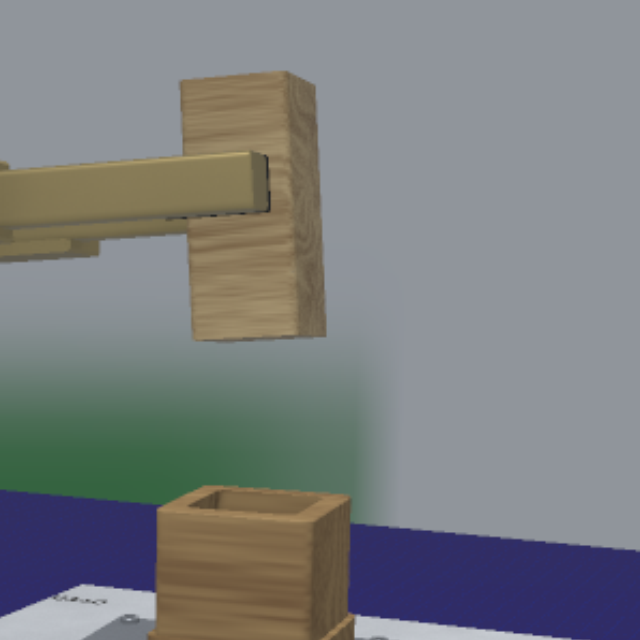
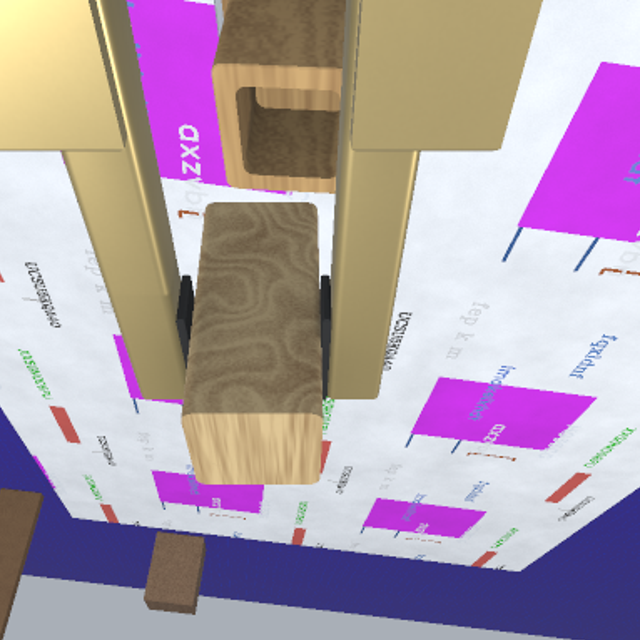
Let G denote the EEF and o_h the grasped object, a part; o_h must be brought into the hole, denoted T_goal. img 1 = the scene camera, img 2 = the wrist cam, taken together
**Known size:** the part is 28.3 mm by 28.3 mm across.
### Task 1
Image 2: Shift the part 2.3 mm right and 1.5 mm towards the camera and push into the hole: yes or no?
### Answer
No. Tilt the part's rear end 5 deg left and 7 deg away from the camera, pivoting on its leading end. Then make that move, and push it straight in.
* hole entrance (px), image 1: (256, 501)
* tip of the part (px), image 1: (260, 338)
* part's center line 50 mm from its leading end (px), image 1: (251, 139)
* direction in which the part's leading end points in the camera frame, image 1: [0.05, 1.00, 0.06]
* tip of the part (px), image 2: (263, 247)
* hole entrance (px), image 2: (289, 135)
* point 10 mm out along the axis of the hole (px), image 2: (285, 159)
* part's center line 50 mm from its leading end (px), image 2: (257, 399)
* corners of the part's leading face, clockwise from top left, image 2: (203, 202), (318, 202), (315, 287), (215, 287)
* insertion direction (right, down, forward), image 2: [0.10, -0.89, 0.44]
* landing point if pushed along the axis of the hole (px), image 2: (280, 138)
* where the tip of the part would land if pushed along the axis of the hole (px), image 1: (257, 503)
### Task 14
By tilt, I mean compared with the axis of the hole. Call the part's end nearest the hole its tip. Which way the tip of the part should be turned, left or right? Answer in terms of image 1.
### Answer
It should be turned to the left.
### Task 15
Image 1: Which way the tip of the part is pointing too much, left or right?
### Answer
It points too much to the right.
